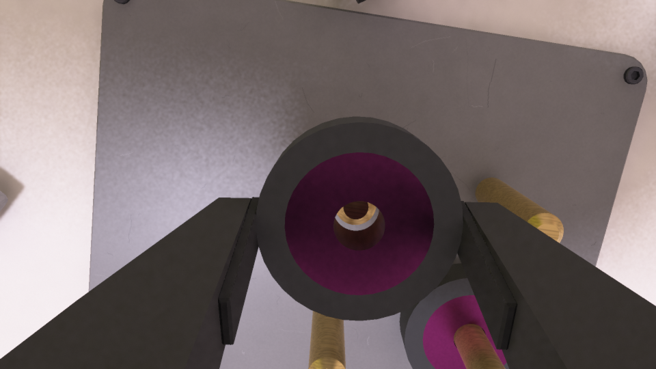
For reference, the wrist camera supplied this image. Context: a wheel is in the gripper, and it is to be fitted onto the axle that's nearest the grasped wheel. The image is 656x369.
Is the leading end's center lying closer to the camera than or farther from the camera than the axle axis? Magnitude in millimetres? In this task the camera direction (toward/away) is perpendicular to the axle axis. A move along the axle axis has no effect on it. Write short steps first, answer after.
Leading end at (356, 208), axle at (355, 207)
Gap along the axis ≈ 4.0 mm
Pushed straight on, it lands at (355, 203)
Its miss has a component of 3.6 px closer to the camera
Scale that way ≈ 4.42 px/mm
Offset = 3.6 / 4.42 = 0.8 mm
Answer: closer, 0.8 mm
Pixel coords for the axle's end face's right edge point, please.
(368, 205)
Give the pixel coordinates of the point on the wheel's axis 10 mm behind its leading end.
(358, 222)
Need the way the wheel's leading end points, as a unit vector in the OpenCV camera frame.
[0.00, -0.22, 0.97]
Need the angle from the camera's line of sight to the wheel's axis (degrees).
16 degrees
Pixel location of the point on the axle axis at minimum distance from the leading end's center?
(356, 212)
